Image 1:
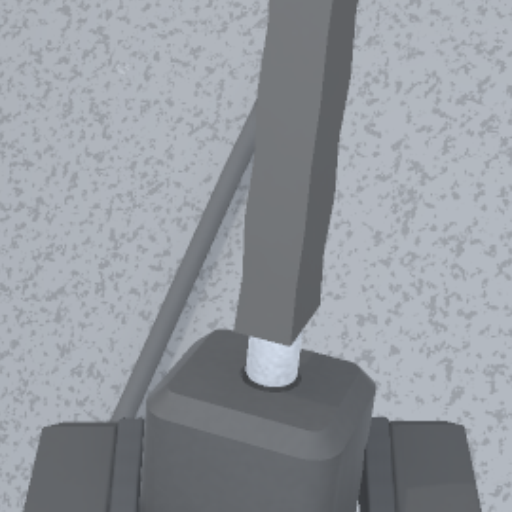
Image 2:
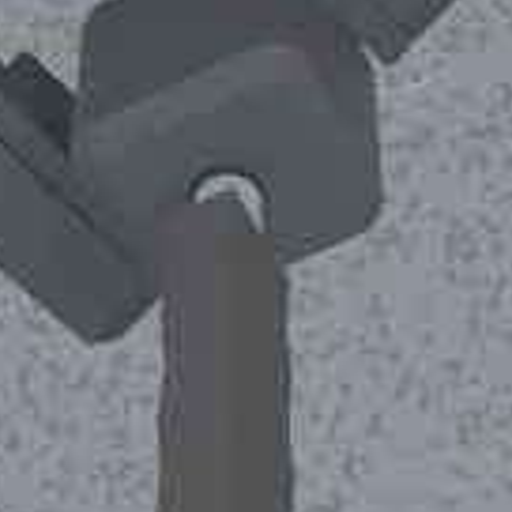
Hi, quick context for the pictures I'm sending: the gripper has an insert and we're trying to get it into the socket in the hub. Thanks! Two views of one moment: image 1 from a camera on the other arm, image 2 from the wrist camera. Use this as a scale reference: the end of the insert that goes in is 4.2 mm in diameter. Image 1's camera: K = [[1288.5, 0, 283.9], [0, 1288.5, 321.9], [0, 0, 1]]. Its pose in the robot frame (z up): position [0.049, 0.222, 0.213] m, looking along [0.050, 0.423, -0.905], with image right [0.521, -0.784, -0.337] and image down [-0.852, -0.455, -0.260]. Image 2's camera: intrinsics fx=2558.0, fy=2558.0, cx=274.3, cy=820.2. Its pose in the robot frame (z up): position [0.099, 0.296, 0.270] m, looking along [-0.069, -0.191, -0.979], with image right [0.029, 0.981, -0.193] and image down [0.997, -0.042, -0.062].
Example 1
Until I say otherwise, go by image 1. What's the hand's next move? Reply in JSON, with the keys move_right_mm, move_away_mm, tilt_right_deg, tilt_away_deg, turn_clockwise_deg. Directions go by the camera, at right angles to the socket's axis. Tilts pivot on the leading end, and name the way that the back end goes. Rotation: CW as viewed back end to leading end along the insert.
{"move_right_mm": 0.0, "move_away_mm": -0.1, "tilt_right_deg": 0, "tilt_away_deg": 0, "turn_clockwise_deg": 0}
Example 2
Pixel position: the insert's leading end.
[271, 373]
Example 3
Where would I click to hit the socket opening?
[270, 375]
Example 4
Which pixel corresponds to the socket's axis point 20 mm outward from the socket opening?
[297, 143]
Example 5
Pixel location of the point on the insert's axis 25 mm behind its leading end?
[306, 75]
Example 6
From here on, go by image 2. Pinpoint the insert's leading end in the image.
[228, 202]
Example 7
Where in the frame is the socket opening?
[227, 200]
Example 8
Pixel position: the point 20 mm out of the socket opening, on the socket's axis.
[226, 399]
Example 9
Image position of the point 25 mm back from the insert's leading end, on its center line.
[226, 457]
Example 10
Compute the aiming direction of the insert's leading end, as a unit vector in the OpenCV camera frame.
[-0.01, -0.73, 0.69]
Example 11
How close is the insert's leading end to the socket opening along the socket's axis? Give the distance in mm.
0.2 mm
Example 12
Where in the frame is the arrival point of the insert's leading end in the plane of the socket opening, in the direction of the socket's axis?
[228, 201]
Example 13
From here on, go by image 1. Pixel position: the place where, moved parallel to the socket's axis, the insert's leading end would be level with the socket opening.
[271, 375]
